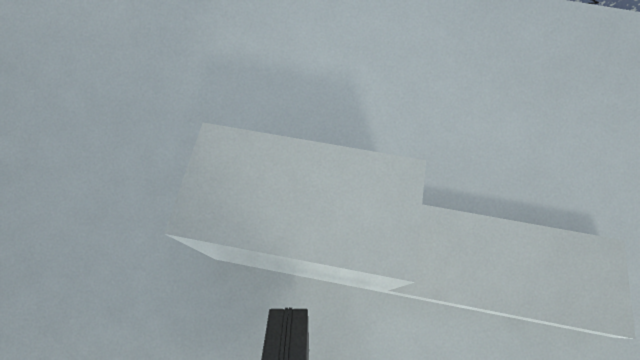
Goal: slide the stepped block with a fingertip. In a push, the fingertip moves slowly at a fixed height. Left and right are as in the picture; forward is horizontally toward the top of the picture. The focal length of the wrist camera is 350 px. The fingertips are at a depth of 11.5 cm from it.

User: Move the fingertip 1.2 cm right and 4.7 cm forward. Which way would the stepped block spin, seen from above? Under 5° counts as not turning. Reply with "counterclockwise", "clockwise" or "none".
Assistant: clockwise

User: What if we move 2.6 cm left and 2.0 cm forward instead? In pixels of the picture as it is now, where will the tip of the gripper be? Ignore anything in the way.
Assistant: (216, 266)

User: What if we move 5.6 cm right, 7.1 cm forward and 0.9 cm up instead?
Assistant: (441, 124)
